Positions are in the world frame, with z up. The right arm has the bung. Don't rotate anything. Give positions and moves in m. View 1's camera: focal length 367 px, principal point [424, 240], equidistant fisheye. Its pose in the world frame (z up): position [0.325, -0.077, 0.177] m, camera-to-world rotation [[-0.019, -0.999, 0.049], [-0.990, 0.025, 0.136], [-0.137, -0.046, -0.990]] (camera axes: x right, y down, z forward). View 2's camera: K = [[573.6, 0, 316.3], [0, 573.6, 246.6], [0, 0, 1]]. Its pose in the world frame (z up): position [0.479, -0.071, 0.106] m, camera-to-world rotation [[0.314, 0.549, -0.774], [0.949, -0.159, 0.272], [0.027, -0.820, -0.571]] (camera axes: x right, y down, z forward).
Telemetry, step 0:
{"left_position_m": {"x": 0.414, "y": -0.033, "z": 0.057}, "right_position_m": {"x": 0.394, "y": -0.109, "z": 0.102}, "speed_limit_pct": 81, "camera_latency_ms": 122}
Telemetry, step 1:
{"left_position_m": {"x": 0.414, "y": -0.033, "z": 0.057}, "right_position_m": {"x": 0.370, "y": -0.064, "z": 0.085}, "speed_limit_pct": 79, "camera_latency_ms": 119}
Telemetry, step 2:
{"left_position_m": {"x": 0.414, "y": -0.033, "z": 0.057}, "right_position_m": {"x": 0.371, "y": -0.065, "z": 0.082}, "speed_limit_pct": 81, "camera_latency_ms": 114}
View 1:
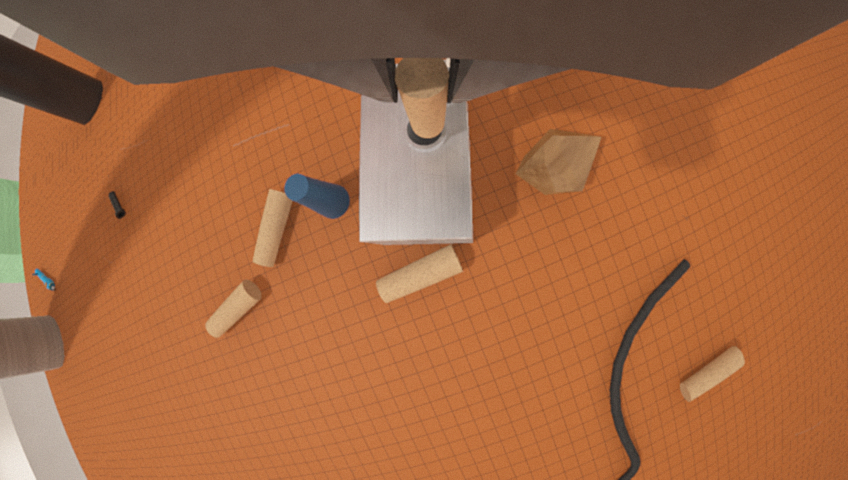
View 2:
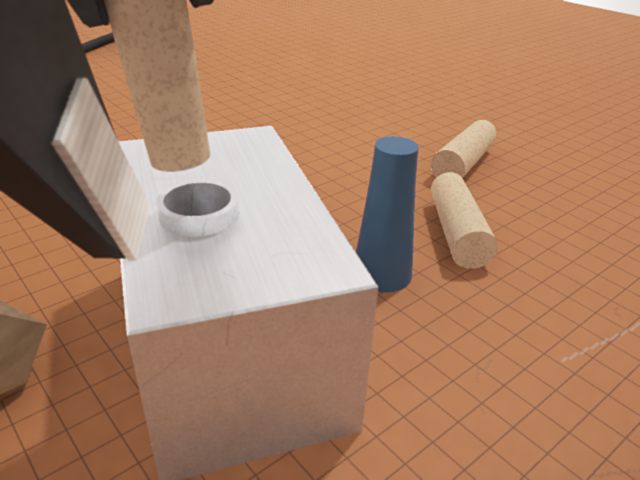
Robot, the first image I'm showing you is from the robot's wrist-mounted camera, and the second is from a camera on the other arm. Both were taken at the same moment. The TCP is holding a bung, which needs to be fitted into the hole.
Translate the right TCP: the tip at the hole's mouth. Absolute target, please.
{"x": 0.372, "y": -0.063, "z": 0.073}
